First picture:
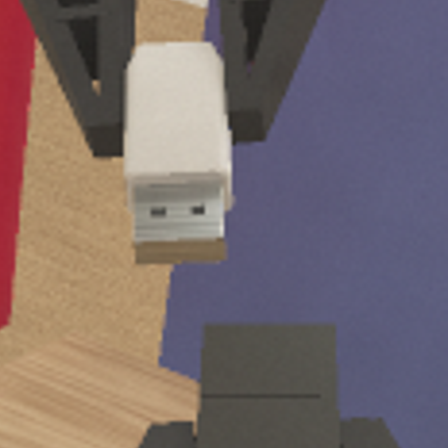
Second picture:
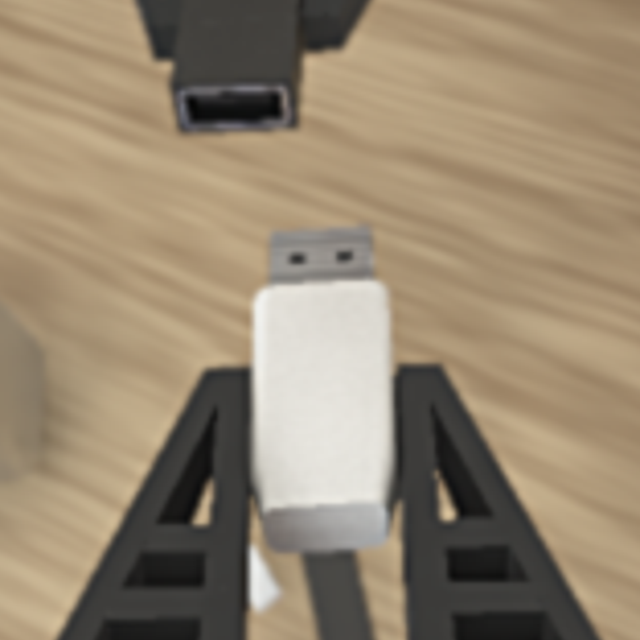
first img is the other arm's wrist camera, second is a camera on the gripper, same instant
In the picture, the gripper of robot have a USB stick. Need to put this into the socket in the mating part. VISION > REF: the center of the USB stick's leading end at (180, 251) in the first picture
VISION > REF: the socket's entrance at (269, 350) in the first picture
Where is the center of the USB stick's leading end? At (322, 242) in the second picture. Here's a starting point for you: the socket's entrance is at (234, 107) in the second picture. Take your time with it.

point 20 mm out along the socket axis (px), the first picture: (270, 251)
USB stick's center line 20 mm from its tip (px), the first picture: (178, 159)
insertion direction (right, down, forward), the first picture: [0.01, 0.69, -0.73]
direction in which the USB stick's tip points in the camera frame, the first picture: [0.07, 0.74, -0.67]
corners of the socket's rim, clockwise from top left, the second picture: (181, 93), (281, 88), (286, 121), (188, 125)
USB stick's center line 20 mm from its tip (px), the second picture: (323, 357)
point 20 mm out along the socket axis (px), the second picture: (220, 213)
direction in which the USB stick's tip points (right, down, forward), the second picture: [-0.04, -0.67, 0.74]
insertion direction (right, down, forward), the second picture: [0.02, -0.73, 0.68]
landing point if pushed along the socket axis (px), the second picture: (330, 117)
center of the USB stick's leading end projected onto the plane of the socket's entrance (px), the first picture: (170, 365)
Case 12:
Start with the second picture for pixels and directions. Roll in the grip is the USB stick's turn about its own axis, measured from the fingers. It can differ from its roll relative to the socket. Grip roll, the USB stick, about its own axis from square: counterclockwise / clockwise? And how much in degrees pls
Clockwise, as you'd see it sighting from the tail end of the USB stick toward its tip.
counterclockwise, 4.2°
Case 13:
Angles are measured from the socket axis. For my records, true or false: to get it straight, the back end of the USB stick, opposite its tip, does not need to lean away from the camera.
False
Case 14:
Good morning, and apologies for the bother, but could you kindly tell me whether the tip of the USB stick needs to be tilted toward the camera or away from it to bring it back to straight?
Toward
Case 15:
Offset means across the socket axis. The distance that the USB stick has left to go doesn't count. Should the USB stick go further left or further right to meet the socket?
left
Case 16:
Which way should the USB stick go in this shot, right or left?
It should go left.
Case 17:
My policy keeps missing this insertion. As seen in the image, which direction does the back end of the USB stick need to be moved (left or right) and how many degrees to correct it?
Left, 2.5 degrees
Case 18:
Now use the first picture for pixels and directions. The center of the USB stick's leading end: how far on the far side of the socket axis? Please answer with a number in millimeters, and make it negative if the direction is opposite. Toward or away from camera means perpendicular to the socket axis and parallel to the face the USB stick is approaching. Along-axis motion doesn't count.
+3.2
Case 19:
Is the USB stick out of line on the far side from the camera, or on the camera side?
On the far side from the camera, 3.2 mm.
